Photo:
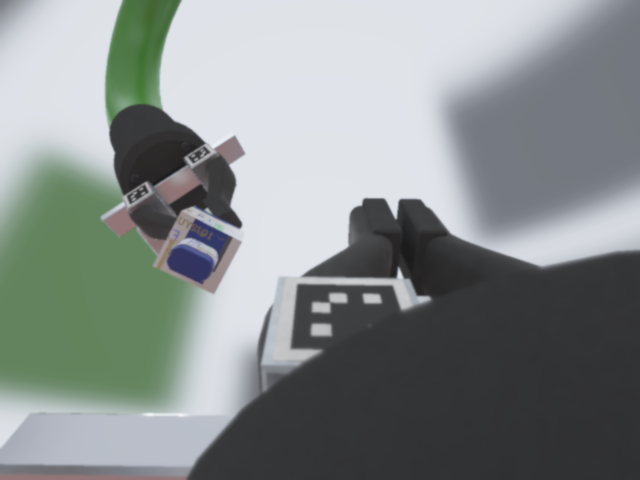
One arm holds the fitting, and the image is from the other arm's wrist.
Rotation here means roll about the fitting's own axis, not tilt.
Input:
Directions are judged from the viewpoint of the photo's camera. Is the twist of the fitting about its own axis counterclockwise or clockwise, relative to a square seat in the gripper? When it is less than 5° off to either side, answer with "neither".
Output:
counterclockwise

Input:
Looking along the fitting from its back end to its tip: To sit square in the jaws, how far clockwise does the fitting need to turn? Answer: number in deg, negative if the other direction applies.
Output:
-27

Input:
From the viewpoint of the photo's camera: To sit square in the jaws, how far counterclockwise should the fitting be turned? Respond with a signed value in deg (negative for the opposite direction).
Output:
-27

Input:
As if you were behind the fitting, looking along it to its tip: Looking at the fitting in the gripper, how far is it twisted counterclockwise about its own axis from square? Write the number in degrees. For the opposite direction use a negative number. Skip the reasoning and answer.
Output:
-27
